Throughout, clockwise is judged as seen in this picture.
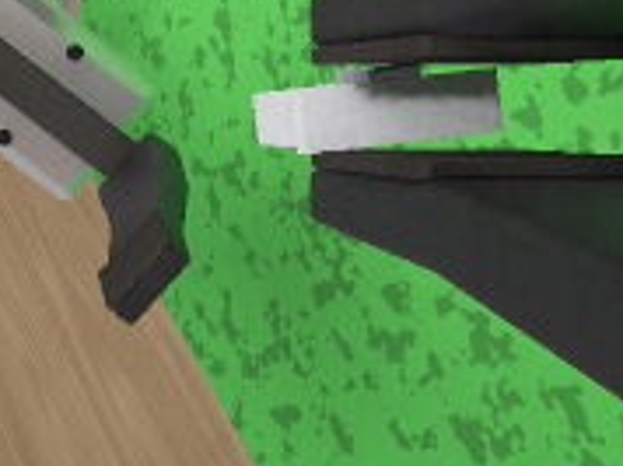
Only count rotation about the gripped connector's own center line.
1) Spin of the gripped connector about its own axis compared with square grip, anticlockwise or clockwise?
anticlockwise
